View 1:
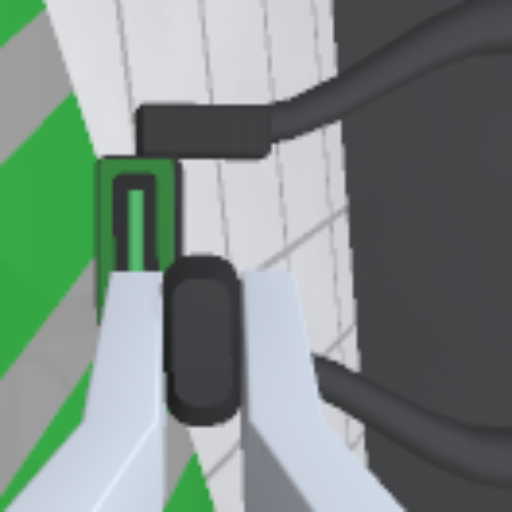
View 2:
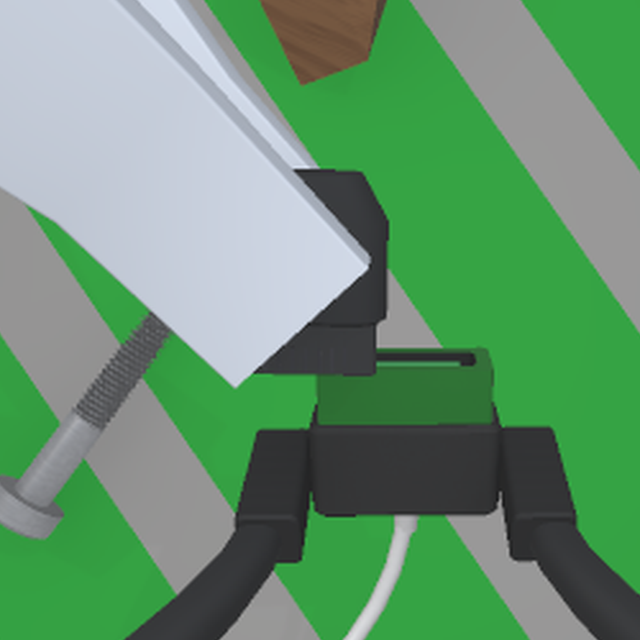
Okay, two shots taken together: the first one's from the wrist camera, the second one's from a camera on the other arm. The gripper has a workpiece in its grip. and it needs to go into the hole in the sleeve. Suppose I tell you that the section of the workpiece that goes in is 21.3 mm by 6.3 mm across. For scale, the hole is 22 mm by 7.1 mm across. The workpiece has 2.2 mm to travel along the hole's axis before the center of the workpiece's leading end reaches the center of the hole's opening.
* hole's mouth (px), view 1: x=135, y=242
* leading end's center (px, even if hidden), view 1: x=203, y=334
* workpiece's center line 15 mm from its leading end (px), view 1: x=202, y=338
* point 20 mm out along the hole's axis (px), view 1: x=126, y=241
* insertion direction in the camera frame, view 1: [-0.01, -0.04, 1.00]
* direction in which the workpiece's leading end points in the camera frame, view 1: [0.00, -0.01, 1.00]
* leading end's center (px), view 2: x=301, y=368
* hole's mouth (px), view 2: x=404, y=359
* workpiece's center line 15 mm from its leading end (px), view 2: x=298, y=261
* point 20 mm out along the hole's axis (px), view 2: x=403, y=227
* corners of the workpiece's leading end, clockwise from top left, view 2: x=229, y=360, x=376, y=362, x=376, y=376, x=221, y=374
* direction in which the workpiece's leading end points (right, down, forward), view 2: [-0.03, 0.91, 0.40]
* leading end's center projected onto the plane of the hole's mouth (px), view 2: x=302, y=383
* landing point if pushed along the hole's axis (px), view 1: x=203, y=333
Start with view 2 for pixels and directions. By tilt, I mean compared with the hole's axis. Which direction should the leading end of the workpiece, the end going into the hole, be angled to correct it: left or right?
right
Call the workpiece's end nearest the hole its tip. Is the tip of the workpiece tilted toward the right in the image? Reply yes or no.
no
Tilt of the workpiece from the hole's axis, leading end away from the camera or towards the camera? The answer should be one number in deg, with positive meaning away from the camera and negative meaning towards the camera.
0
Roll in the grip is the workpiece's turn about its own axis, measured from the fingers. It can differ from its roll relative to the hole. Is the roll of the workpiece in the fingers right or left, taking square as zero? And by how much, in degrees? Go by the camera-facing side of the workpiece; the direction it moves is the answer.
1° right
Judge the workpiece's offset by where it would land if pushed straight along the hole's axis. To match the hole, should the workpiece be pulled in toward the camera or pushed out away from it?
Pushed out
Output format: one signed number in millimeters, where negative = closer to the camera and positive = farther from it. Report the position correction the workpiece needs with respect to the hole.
10
